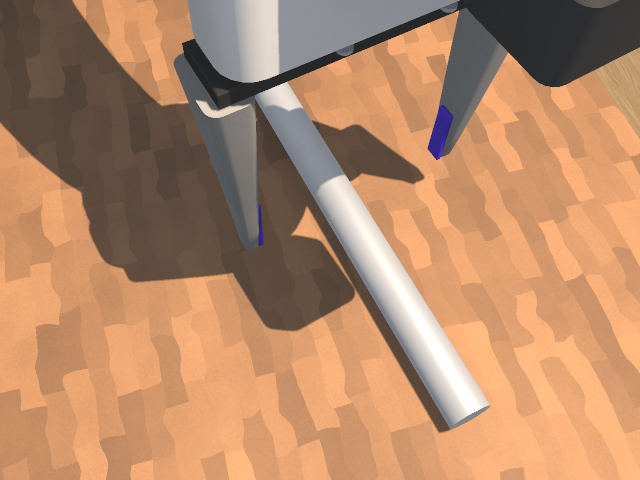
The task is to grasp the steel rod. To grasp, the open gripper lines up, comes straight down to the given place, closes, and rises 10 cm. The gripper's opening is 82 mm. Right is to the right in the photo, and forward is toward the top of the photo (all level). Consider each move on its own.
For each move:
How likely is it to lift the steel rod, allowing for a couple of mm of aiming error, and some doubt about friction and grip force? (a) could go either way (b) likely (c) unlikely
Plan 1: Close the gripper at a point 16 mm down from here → b
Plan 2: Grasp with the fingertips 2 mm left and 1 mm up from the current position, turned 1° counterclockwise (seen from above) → c
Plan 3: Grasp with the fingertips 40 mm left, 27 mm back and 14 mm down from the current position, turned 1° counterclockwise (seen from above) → c
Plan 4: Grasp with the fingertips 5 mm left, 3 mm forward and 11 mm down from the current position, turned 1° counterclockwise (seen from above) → a
